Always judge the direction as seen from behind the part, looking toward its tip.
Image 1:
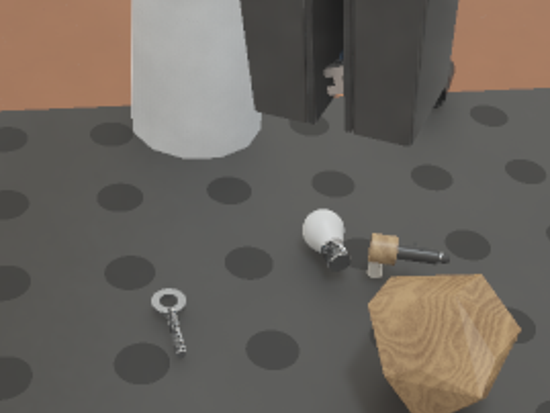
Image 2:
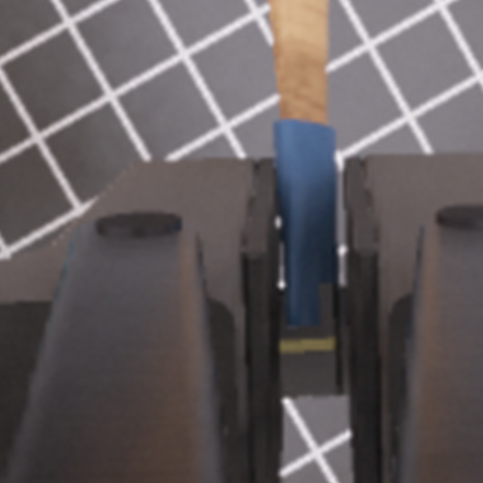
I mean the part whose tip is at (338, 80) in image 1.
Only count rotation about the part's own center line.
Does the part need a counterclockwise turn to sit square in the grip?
Yes

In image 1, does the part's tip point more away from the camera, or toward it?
Toward
